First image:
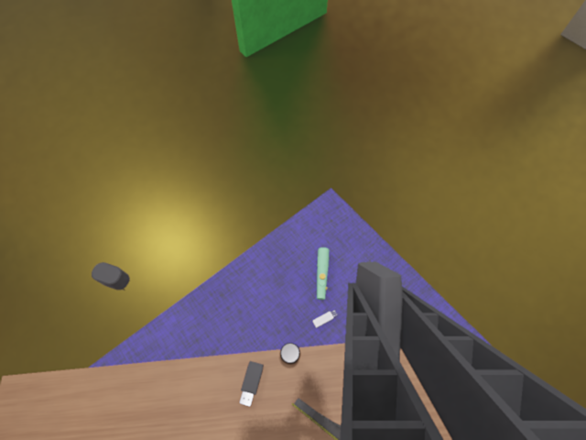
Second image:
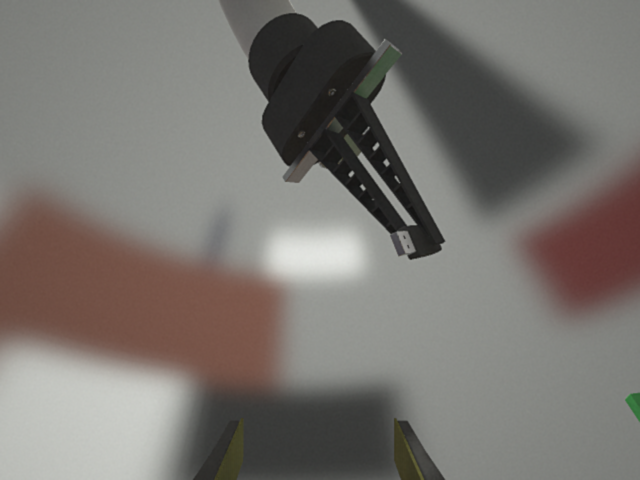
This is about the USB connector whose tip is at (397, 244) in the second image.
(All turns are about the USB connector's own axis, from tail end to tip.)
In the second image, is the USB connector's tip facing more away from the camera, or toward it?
toward
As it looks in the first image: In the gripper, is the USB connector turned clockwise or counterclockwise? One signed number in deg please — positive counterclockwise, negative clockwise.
14
